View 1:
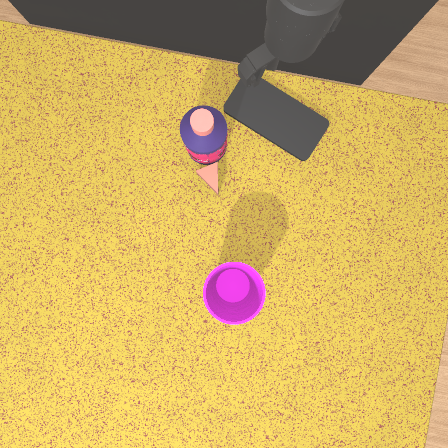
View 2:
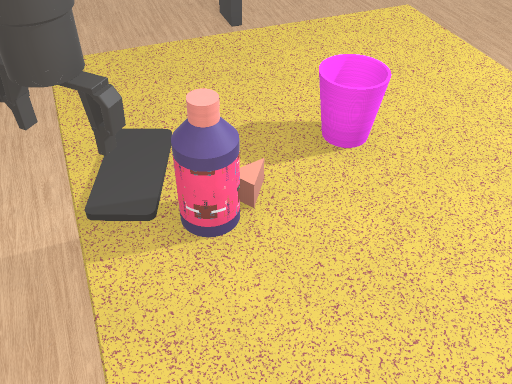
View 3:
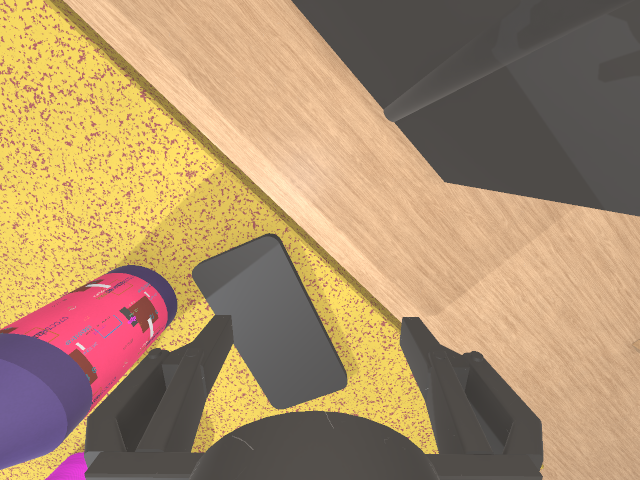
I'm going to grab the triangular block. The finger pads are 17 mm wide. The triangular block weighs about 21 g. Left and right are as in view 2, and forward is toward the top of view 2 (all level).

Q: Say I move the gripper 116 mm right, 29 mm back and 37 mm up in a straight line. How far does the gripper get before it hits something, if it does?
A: About 59 mm
